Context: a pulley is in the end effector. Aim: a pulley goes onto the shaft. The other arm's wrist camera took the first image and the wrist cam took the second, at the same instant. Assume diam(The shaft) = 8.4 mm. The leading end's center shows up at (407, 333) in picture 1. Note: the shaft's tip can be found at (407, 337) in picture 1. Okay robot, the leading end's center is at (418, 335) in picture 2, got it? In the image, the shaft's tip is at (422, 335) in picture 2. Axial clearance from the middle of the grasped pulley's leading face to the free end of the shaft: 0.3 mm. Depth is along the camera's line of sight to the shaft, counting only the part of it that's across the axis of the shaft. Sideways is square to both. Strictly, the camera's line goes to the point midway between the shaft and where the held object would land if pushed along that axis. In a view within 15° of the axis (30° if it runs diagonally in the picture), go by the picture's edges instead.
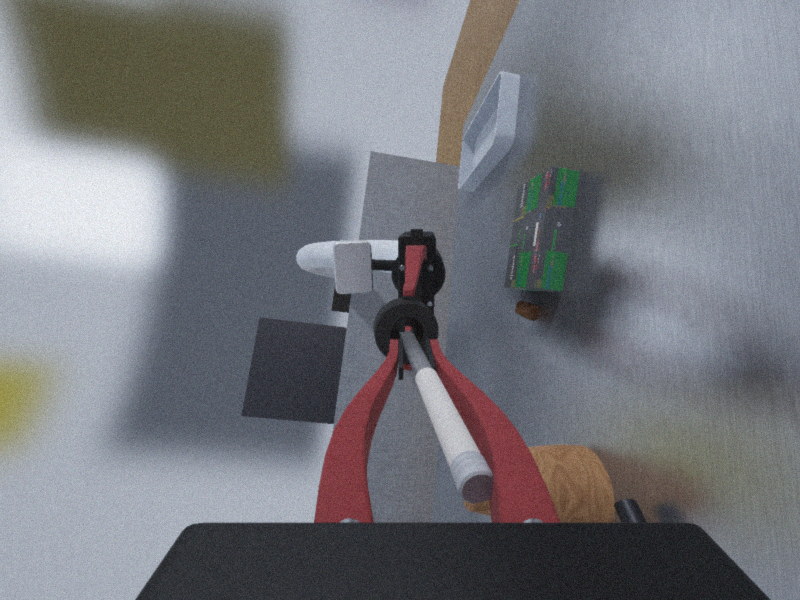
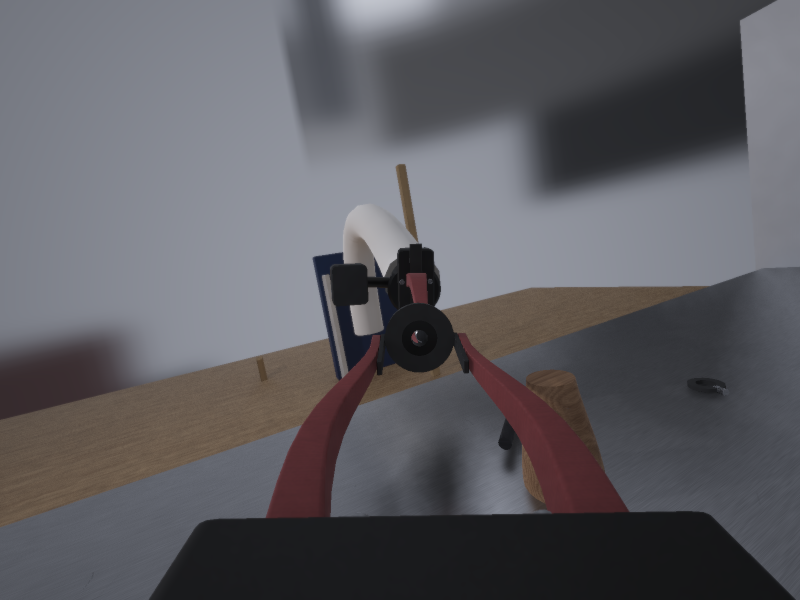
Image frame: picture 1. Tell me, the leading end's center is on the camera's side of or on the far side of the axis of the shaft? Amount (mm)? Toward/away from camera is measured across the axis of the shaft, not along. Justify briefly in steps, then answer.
Leading end at (407, 333), shaft at (407, 337)
Gap along the axis ≈ 0.3 mm
Pushed straight on, it lands at (407, 333)
Its miss has a component of 3.6 px towards the camera
Scale that way ≈ 1.64 px/mm
Offset = 3.6 / 1.64 = 2.2 mm
=> 2.2 mm to the camera's side

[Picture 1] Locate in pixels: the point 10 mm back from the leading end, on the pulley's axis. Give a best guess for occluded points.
(404, 327)

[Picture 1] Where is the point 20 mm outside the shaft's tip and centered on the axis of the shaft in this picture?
(402, 326)

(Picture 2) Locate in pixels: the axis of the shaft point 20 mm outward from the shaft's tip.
(425, 340)

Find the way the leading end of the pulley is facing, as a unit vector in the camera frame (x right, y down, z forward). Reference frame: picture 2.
[0.01, -0.04, 1.00]

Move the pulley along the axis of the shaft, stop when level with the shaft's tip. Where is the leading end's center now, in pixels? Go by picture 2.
(418, 335)

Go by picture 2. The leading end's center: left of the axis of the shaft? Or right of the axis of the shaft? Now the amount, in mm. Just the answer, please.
2.4 mm left

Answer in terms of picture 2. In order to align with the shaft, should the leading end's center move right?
Yes
